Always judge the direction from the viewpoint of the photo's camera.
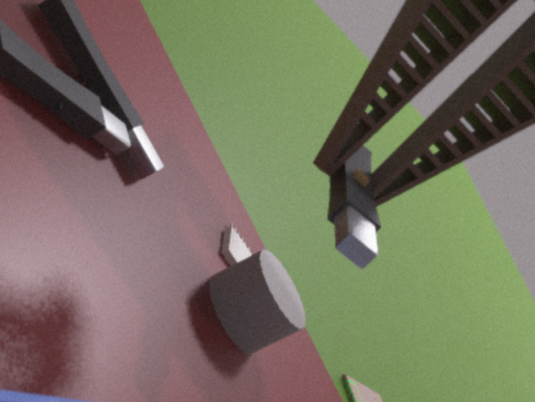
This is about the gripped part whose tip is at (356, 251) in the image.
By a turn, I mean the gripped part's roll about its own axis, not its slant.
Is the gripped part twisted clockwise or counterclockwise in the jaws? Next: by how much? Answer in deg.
Counterclockwise, 7.1°
